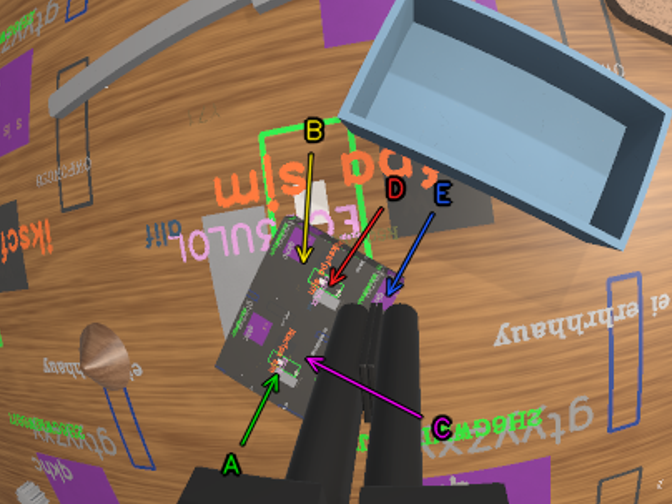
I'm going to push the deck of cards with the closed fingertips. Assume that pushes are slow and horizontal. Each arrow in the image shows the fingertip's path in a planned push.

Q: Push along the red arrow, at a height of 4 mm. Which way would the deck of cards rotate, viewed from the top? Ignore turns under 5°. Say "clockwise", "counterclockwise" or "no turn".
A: no turn
